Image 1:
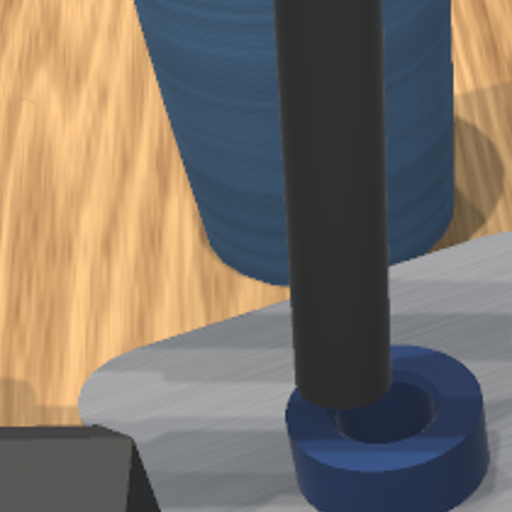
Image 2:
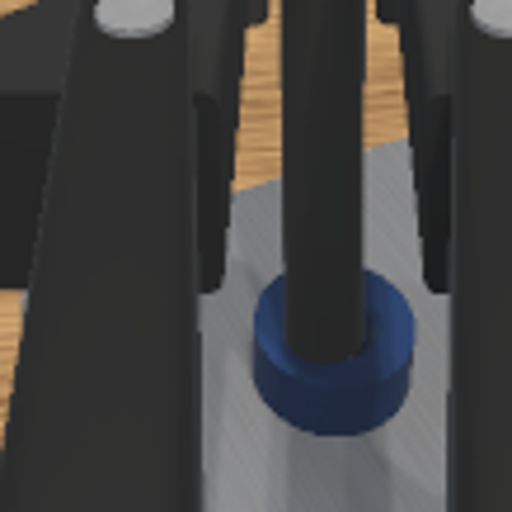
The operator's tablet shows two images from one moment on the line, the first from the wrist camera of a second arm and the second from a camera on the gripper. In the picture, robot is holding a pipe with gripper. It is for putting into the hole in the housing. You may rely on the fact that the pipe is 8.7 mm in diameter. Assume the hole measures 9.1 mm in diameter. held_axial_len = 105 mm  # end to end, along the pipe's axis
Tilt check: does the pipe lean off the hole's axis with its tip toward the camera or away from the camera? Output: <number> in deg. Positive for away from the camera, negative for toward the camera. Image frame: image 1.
-2.6
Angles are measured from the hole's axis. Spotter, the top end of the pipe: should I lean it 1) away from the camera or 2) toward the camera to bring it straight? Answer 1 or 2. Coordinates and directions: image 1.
2
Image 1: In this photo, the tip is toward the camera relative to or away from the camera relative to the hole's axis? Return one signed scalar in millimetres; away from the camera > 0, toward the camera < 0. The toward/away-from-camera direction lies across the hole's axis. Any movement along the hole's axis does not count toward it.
2.1
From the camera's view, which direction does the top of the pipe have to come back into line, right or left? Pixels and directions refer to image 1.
Left
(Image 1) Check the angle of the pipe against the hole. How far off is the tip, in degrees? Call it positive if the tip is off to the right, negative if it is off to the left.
-6.1°
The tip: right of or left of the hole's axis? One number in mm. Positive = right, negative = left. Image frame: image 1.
-3.3
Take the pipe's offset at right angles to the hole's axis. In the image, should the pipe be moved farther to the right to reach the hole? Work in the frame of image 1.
Yes
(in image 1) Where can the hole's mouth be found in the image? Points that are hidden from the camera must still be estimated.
(384,406)
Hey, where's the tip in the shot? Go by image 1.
(343,381)
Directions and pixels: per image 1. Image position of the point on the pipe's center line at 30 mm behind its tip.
(331,80)
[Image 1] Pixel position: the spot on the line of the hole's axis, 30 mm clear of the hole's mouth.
(339,120)
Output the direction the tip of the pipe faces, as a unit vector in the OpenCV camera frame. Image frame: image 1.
[-0.05, 0.74, 0.68]
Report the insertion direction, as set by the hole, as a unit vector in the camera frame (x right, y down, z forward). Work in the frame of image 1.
[0.05, 0.69, 0.72]
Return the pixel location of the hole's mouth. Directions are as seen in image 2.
(334,321)
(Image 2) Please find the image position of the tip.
(324,334)
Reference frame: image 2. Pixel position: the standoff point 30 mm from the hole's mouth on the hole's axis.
(354,98)
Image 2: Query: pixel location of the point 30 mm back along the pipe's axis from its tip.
(322,89)
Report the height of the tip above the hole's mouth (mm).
1.8 mm
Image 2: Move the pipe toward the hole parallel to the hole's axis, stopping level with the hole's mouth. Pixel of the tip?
(322,347)
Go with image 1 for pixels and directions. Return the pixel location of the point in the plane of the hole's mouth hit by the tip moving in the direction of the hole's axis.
(346,397)
